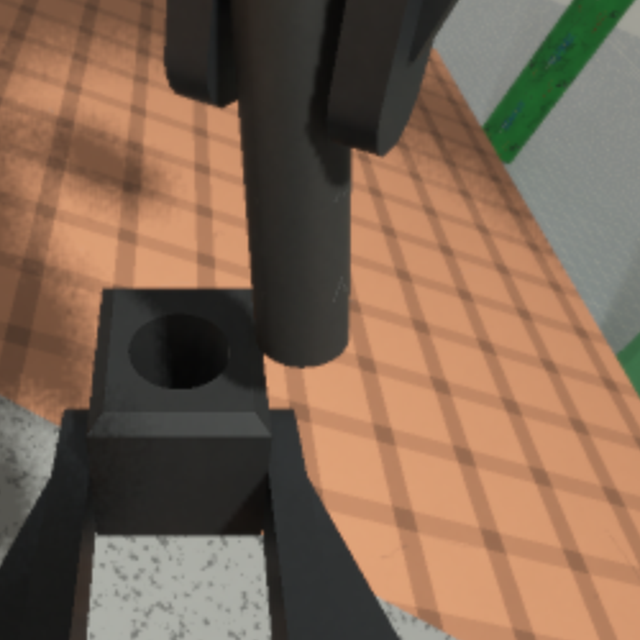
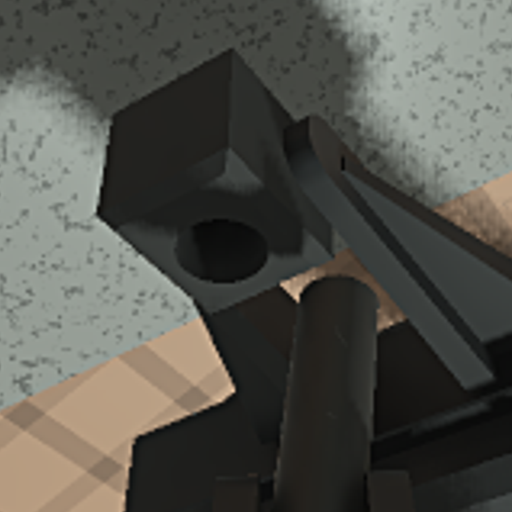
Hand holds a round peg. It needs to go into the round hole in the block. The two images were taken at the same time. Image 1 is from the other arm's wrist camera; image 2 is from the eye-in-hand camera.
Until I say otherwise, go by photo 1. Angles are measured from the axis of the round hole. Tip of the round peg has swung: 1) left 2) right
2

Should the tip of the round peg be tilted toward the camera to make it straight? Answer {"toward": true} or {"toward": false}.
{"toward": false}

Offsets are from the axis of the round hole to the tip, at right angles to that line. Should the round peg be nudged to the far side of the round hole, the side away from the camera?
Yes

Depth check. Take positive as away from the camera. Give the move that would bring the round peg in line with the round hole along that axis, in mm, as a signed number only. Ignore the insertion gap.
+5.4
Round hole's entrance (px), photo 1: [179, 349]
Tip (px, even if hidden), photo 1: [302, 343]
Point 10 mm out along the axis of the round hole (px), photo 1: [179, 287]
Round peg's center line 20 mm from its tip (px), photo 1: [297, 181]
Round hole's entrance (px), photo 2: [222, 252]
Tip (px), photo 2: [339, 293]
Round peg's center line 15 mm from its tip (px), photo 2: [329, 398]
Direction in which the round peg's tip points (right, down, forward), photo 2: [0.09, -0.73, 0.68]
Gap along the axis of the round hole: 8.3 mm
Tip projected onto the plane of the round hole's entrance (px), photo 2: [336, 243]
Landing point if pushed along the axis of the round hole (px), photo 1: [295, 395]

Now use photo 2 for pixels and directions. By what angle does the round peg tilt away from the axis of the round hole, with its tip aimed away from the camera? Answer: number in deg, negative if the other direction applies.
-0.7

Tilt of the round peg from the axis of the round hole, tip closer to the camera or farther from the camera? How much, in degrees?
0.7° closer

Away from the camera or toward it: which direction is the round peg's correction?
Away from the camera.
